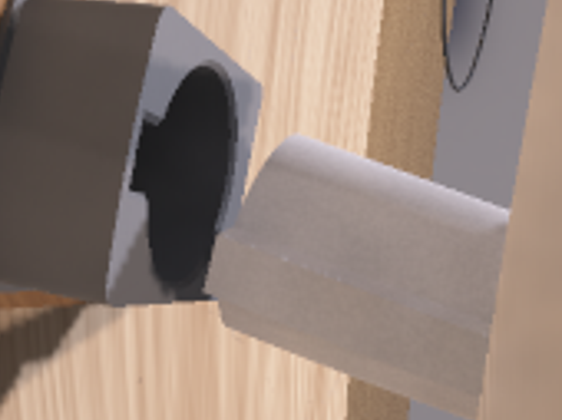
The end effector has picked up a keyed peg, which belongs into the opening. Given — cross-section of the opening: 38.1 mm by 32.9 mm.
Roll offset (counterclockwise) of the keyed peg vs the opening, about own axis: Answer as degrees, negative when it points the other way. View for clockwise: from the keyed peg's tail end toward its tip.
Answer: 16
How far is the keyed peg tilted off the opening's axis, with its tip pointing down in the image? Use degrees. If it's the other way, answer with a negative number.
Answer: -11
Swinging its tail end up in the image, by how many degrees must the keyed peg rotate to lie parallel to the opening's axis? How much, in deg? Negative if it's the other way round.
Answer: 11
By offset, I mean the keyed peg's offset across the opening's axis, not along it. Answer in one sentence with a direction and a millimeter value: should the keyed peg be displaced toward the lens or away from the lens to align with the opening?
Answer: It should be displaced 6.6 mm toward the lens.
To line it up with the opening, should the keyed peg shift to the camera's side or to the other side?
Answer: the camera's side
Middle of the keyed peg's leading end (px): x=265, y=231
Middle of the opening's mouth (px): x=196, y=175
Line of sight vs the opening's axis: 68°
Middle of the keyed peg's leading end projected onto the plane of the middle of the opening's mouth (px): x=204, y=221
